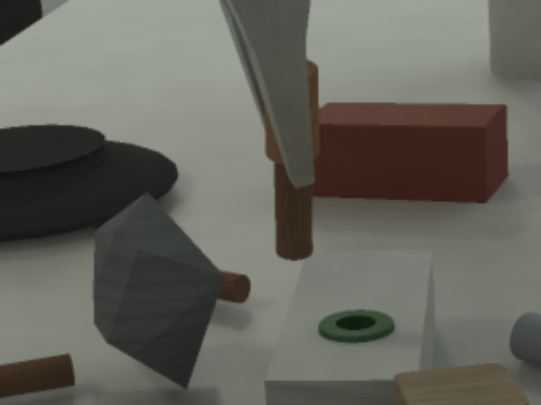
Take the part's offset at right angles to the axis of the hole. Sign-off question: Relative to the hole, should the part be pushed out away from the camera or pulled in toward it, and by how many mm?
Out away from the camera, 7.4 mm

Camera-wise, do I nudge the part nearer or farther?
farther

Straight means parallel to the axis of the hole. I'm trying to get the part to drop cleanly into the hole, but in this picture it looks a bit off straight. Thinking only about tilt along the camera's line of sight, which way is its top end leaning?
Toward the camera

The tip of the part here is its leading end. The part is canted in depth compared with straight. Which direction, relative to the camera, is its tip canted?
Away from the camera

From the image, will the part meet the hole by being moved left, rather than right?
No

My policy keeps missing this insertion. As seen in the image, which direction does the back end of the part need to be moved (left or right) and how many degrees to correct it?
Left, 3 degrees

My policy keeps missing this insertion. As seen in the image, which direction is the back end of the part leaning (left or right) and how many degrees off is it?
Right, 3 degrees
